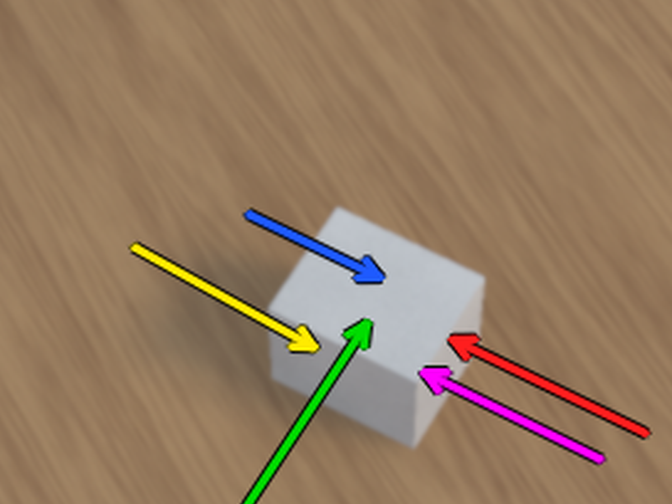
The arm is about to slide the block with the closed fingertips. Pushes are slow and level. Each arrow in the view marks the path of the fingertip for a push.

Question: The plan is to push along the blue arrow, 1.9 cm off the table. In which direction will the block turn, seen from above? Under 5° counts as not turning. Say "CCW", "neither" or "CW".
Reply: CW
